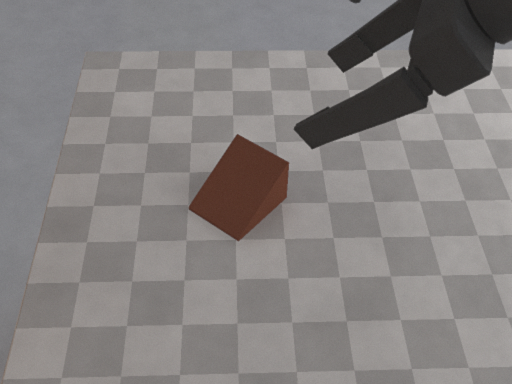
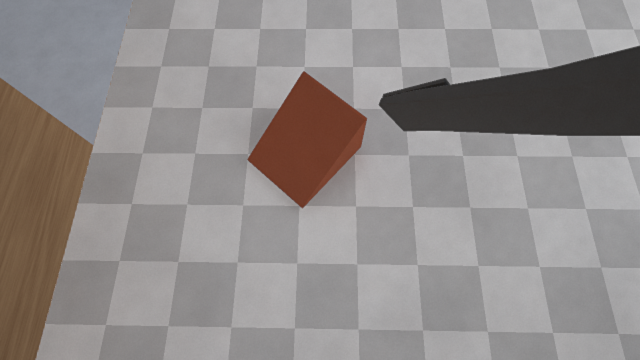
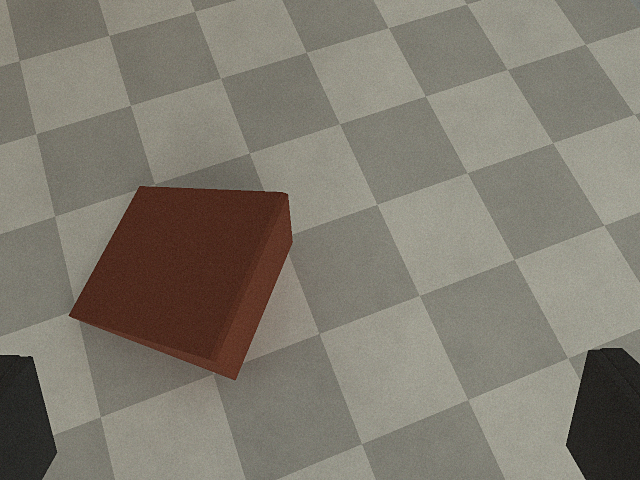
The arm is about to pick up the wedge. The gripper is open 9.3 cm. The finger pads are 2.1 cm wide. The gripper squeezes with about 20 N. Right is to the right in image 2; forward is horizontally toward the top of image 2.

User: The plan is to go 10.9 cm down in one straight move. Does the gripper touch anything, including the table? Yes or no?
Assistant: Yes
